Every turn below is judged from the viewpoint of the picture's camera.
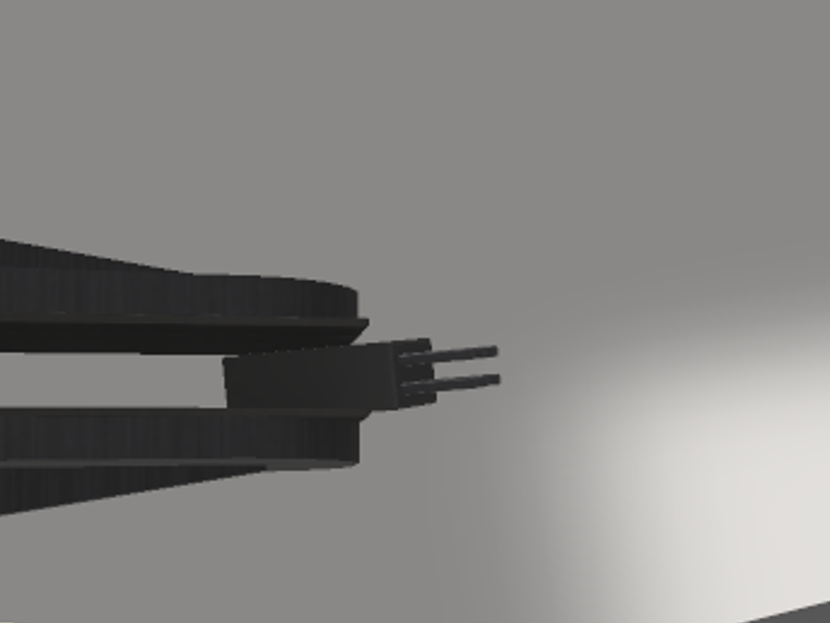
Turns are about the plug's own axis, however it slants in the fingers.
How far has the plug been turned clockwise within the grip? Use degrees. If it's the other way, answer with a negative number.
-8
